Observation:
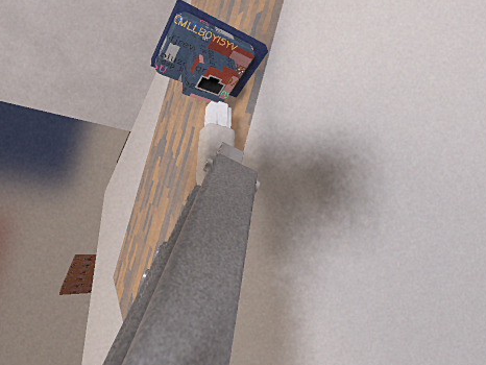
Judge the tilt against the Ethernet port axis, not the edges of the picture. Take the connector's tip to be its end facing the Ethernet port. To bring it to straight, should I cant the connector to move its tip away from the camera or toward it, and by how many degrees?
Tip away from the camera, 12°
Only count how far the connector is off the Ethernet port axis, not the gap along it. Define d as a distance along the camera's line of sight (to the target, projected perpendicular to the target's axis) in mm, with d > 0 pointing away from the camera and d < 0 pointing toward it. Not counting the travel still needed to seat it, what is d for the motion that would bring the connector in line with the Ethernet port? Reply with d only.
-6.3
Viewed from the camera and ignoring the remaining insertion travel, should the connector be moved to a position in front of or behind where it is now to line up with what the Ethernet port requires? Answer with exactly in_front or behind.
in_front
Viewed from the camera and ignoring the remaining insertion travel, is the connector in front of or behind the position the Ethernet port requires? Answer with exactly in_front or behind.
behind
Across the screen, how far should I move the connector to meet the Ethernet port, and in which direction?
2.8 mm to the left
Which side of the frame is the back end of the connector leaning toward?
Left
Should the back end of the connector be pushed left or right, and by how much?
Right, 9°
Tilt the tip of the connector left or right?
Left
